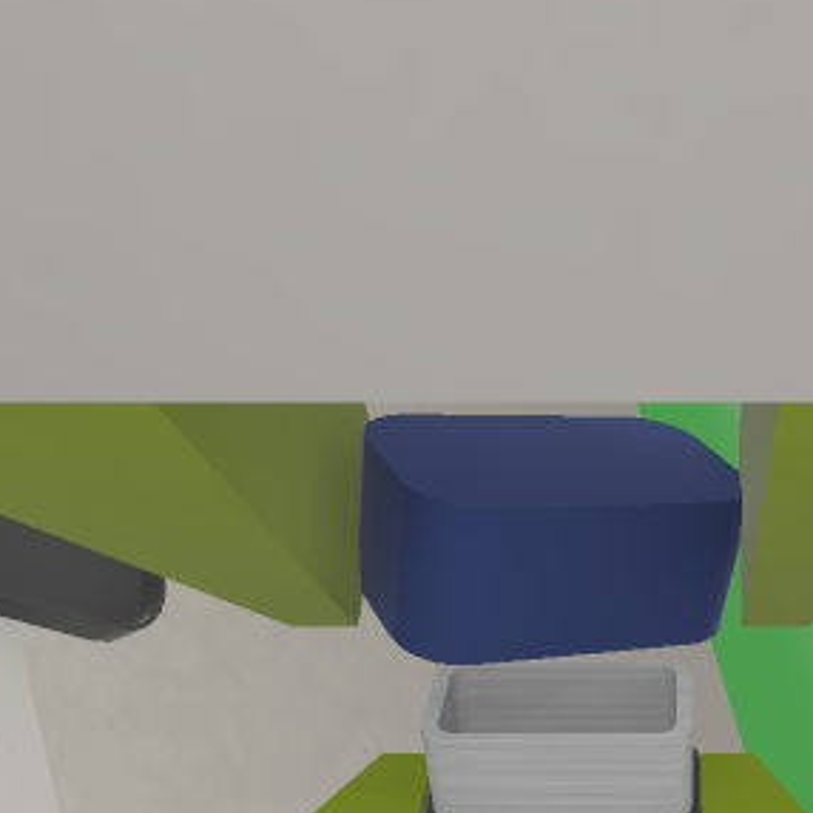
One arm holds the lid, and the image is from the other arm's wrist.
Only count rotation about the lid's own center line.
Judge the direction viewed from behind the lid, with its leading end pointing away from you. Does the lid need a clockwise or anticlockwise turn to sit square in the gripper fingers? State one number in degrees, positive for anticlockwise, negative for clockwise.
-29
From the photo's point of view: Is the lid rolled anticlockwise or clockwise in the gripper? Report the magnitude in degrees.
29 deg anticlockwise
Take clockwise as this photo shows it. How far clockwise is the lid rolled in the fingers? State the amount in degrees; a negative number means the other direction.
-29
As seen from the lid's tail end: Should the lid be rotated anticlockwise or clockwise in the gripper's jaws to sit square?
clockwise
